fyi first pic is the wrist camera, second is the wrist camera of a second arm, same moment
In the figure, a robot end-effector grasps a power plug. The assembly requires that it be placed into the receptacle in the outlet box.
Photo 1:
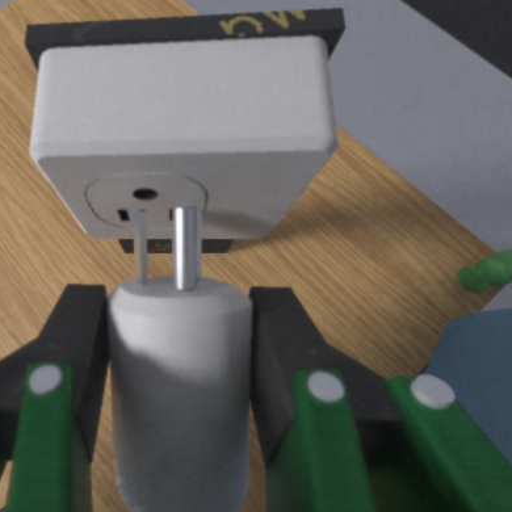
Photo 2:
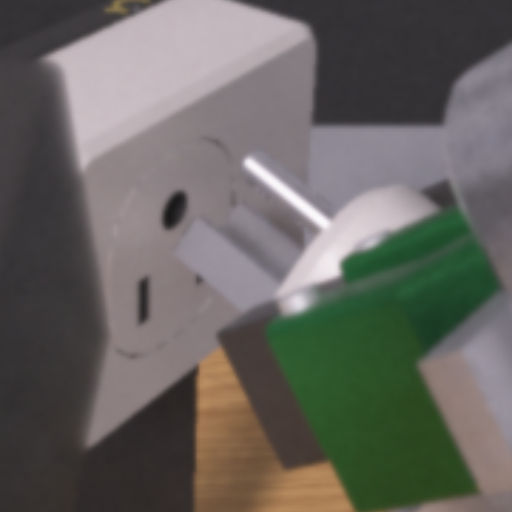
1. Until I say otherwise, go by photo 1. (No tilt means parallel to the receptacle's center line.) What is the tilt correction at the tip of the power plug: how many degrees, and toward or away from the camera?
21.5° away from the camera
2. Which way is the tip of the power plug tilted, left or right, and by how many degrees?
Left, 1.9 degrees
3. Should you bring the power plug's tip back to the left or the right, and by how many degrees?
The right, 1.9°
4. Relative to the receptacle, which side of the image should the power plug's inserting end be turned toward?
Right
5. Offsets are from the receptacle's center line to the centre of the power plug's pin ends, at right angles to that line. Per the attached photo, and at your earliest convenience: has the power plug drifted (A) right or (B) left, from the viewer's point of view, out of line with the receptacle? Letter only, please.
A
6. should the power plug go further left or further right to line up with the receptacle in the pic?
further left
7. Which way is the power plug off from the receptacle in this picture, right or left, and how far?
Right, 6.0 mm
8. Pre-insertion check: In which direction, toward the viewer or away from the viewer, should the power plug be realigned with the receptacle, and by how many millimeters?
Away from the viewer, 7.0 mm
